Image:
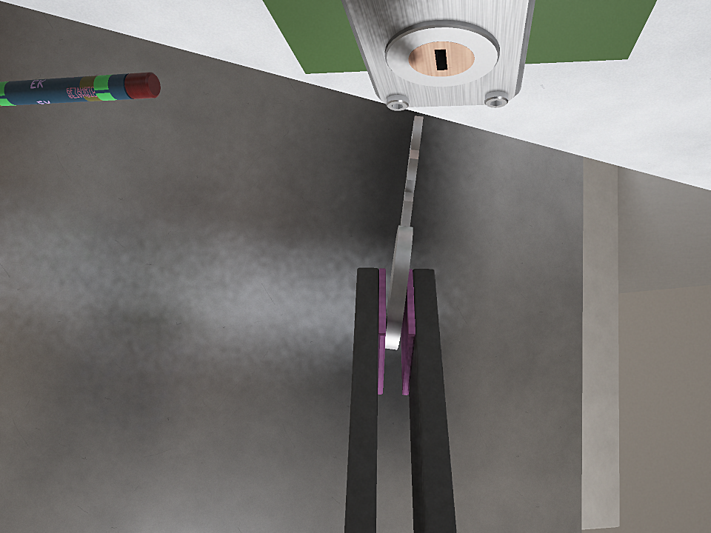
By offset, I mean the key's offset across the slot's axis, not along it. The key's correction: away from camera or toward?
Toward the camera.
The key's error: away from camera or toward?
Away from the camera.
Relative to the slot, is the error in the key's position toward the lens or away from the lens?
Away from the lens
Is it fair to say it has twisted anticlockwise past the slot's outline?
No
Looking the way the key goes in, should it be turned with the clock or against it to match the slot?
Against it
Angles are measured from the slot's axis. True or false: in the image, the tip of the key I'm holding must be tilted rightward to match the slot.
False
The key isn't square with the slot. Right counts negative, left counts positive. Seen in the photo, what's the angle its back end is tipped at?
4°
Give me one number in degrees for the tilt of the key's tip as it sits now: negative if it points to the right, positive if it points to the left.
-4°
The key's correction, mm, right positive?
4 mm
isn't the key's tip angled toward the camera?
yes
